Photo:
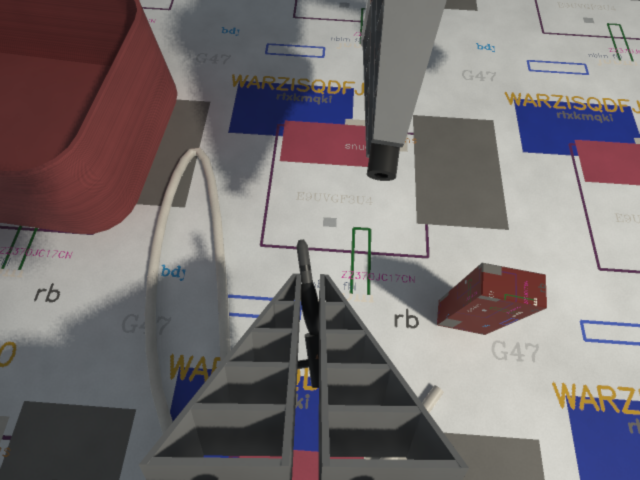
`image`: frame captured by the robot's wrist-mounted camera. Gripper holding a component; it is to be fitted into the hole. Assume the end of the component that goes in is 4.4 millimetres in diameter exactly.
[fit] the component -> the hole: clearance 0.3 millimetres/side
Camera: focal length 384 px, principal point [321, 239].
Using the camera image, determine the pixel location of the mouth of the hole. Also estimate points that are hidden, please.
[381, 175]

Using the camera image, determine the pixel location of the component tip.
[301, 239]

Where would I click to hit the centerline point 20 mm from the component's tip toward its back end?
[308, 292]

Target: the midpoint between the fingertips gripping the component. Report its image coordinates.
[310, 284]

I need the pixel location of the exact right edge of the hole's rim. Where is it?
[388, 176]

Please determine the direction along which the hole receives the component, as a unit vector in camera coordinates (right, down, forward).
[0.15, -0.97, 0.17]

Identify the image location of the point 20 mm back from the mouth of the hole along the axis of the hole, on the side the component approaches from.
[374, 229]

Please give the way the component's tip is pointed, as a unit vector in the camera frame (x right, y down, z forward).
[-0.14, -0.99, 0.00]

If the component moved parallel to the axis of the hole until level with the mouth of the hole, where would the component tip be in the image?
[312, 173]

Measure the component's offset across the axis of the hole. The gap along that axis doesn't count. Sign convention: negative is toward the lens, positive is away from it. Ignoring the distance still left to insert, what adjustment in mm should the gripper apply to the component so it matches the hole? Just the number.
-7.7

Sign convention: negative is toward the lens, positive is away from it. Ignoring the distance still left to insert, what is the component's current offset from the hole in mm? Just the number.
7.7

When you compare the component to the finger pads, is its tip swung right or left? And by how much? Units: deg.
Left, 9°

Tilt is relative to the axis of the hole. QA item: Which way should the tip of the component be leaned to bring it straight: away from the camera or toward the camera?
The tip should be leaned 10° away from the camera.

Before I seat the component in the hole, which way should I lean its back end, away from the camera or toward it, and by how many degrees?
Toward the camera, by 10 degrees.
